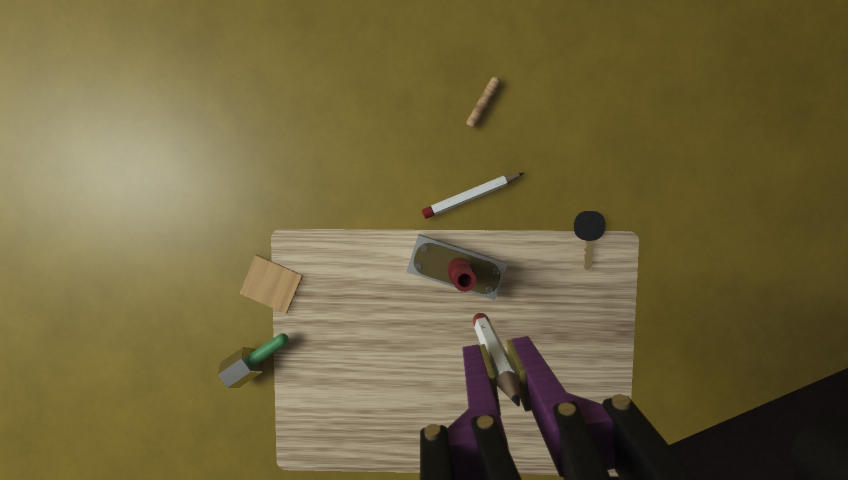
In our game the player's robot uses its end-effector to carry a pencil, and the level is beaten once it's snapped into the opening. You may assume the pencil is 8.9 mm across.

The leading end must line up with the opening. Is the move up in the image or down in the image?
up
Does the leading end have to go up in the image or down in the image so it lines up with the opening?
up
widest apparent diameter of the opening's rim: 14 px
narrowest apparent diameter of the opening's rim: 14 px
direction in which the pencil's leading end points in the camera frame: [0.02, -0.08, 1.00]
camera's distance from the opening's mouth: 26.6 cm
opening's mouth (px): (464, 280)
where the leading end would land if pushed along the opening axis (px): (470, 297)
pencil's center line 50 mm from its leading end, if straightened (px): (495, 354)
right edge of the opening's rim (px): (471, 280)
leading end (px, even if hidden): (480, 320)
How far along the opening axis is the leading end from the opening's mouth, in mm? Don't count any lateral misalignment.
Can't tell exactly from nearly end-on: roughly 33 to 61 mm. A side view would help.
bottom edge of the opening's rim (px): (464, 287)
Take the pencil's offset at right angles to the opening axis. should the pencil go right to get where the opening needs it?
no
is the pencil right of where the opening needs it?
yes
